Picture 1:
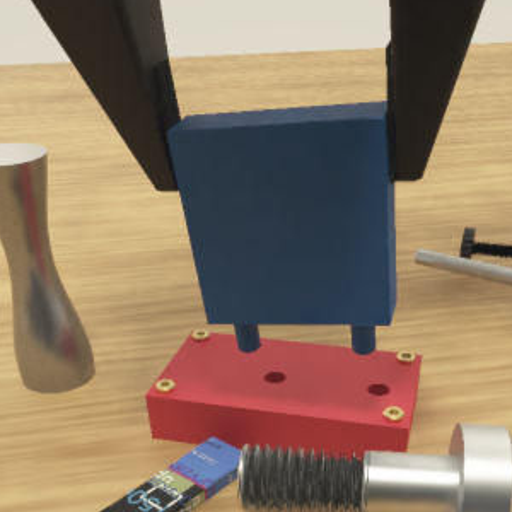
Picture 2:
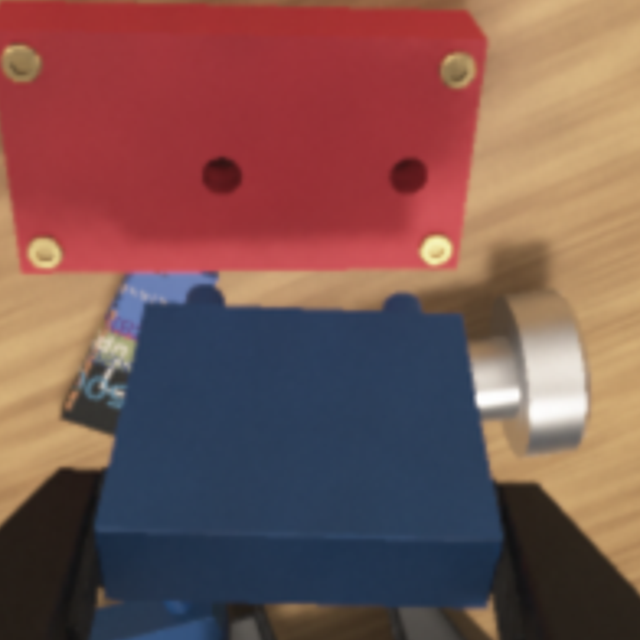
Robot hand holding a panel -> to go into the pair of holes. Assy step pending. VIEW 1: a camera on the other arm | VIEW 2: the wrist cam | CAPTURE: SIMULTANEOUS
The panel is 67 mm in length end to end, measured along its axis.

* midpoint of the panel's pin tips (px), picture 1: x=305, y=348
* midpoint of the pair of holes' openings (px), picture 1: x=326, y=383
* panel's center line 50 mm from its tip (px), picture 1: x=286, y=186
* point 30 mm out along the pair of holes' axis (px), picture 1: x=328, y=303
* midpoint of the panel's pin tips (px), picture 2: x=304, y=302
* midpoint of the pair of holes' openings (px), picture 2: x=316, y=176
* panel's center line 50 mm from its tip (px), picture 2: x=300, y=486
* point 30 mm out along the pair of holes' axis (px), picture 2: x=334, y=249
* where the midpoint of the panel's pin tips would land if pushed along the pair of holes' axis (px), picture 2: x=294, y=247
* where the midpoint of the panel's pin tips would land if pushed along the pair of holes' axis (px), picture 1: x=305, y=406
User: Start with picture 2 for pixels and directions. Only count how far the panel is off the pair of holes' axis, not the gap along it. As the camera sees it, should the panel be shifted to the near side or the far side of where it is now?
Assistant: the near side
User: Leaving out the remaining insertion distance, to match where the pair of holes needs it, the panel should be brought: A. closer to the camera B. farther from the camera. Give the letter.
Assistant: A
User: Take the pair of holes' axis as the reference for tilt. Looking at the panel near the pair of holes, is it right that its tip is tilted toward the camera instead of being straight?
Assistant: Yes
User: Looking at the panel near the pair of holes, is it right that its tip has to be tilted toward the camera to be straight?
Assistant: No
